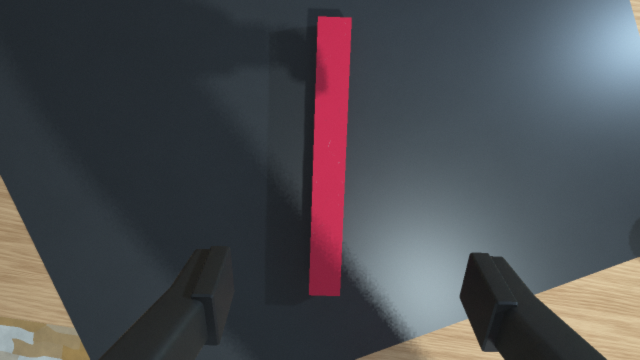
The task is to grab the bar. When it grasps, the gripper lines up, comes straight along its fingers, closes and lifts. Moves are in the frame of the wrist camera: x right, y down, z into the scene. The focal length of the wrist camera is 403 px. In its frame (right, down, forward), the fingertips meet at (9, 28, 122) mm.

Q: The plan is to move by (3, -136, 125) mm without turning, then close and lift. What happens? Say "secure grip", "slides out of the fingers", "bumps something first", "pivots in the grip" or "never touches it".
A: never touches it

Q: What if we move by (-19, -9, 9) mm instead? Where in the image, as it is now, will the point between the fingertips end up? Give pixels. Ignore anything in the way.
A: (288, 237)
